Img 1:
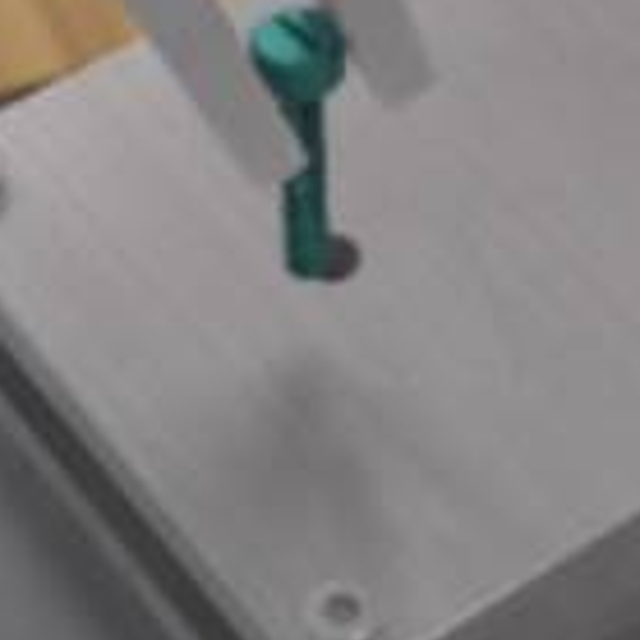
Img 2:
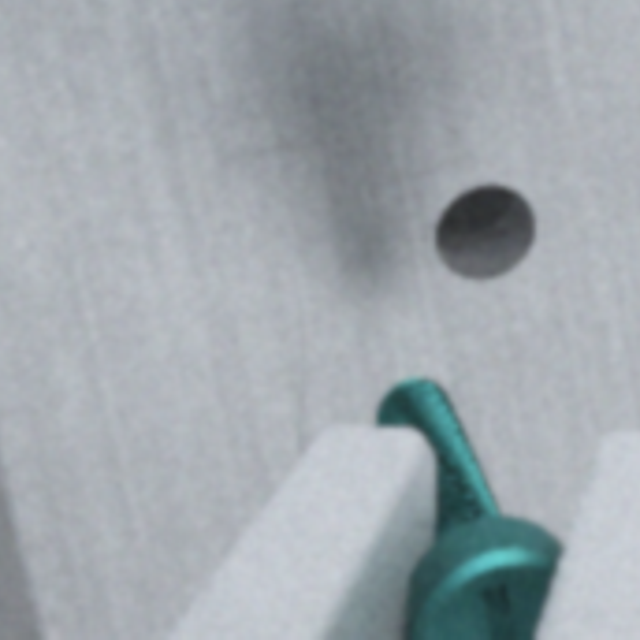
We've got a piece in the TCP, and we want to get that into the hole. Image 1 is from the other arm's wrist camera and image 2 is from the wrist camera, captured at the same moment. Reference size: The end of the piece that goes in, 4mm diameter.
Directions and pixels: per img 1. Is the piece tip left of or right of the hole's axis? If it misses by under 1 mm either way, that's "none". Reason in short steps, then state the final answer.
Leading end at (306, 265), hole at (329, 257)
Gap along the axis ≈ 8.0 mm
Pushed straight in, it lands at (304, 321)
Its miss has a component of 22.1 px left
Scale that way ≈ 11.49 px/mm
Offset = 22.1 / 11.49 = 1.9 mm
=> left
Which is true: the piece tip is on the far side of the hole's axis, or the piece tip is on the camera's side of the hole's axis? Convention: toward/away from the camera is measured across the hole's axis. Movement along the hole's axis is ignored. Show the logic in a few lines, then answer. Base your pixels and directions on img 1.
Img 1: leading end at (306, 265), hole at (329, 257)
Img 2: leading end at (413, 414), hole at (485, 232)
Let g be the gap along the axis, d the offset away from img 1's camera, and s the offset to the right in img 1
s ≈ -1.9 mm
In img 1 it looks -0.7 mm out along the axis: 0.61 g + 0.79 d = -0.7
In img 2 it looks 6.9 mm out along the axis: 0.47 g - 0.61 d + 0.63 s = 6.9
Solving: g = 8.0 mm, d = -7.1 mm
=> camera's side
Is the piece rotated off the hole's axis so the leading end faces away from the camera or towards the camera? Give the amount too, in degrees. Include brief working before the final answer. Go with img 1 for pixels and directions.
If it were straight, the piece would be seen about 37° from end-on
It's seen about 46° from end-on
Its back end leans 46 - 37 = 9° away from the camera, so its leading end points towards the camera
=> 9° towards
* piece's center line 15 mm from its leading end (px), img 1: (301, 131)
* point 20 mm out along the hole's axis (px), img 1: (336, 109)
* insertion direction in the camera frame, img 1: [-0.02, 0.56, 0.83]
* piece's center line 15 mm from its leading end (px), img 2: (463, 539)
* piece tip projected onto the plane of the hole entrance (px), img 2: (393, 336)
